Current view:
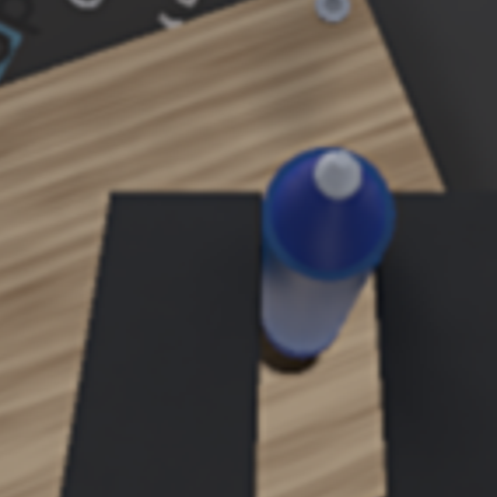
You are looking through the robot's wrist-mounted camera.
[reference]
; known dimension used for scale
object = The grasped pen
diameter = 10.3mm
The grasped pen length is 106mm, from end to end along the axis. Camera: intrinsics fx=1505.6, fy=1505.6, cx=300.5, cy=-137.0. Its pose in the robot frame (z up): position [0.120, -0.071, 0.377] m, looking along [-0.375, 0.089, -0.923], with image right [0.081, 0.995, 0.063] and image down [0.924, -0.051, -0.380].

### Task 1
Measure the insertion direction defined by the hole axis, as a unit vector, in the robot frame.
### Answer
[0.00, 0.00, -1.00]
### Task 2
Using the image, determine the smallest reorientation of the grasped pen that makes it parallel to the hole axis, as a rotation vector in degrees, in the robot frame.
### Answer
[-2, 0, 0]
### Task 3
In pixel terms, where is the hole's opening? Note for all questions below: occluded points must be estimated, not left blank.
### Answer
(290, 336)
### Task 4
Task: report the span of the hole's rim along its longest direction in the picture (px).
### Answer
77 px
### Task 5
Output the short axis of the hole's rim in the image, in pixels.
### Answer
73 px
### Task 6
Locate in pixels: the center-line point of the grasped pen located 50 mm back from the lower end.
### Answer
(314, 268)
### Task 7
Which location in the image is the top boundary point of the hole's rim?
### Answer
(290, 297)
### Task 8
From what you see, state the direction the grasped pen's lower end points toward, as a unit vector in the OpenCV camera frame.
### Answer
[-0.02, 0.37, 0.93]
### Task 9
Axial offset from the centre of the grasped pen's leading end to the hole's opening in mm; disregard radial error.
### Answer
Hard to tell from nearly end-on: roughly 17 to 41 mm. A side view would help.
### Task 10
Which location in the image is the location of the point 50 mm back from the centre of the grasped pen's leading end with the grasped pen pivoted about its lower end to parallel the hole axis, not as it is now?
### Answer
(334, 264)
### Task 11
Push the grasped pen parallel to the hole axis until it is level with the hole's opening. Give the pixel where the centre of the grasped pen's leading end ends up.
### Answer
(290, 335)
